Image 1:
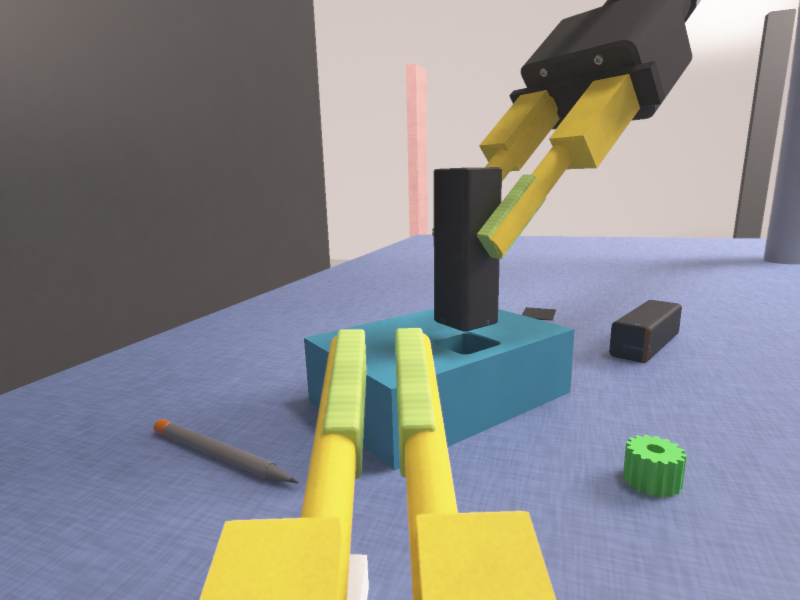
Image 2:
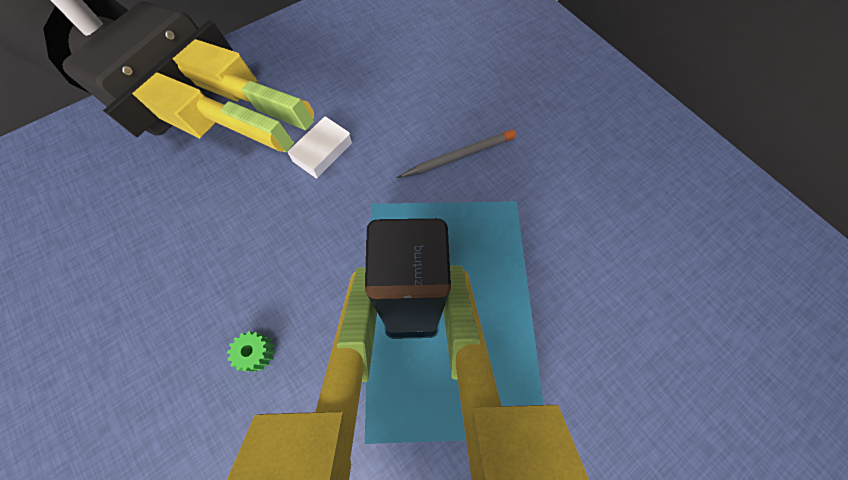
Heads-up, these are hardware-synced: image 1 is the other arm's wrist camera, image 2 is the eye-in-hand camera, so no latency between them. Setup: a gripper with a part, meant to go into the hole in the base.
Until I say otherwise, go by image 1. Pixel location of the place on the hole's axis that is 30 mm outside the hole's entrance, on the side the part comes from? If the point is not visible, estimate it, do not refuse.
(466, 286)
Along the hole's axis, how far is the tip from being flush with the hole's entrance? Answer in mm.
11.0 mm
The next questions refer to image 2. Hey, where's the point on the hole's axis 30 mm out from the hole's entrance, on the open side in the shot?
(411, 298)
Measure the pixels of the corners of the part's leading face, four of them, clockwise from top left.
(388, 284), (434, 283), (436, 329), (387, 331)
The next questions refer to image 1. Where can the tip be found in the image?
(465, 322)
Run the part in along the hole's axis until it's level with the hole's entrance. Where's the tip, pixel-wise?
(465, 342)
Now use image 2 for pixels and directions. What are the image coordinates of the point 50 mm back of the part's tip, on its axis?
(409, 279)
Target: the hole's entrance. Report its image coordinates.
(411, 310)
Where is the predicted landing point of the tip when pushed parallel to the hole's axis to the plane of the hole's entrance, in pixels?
(411, 310)
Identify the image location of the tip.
(411, 306)
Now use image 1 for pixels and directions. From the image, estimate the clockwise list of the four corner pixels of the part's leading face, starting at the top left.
(434, 321), (466, 313), (498, 323), (464, 332)
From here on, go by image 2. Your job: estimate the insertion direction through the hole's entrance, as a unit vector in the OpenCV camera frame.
[-0.02, 0.36, 0.93]
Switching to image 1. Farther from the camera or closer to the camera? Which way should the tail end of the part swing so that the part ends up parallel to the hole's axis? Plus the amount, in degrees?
0°
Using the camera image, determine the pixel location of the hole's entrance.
(465, 342)
